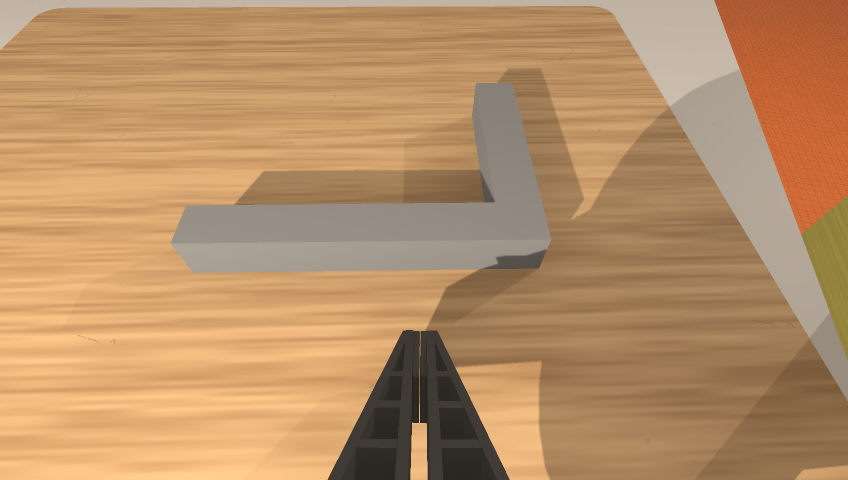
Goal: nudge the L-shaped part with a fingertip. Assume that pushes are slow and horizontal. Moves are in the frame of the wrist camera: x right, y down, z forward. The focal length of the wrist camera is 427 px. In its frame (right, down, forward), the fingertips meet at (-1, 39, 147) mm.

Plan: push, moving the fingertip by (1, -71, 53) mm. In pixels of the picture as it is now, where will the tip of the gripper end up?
(424, 171)

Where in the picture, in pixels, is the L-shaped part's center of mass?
(421, 202)

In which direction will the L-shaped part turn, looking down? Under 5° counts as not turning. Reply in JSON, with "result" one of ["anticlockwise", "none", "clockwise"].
{"result": "none"}

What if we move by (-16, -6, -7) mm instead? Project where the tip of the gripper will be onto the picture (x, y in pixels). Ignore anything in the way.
(371, 338)

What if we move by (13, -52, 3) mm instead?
(457, 201)
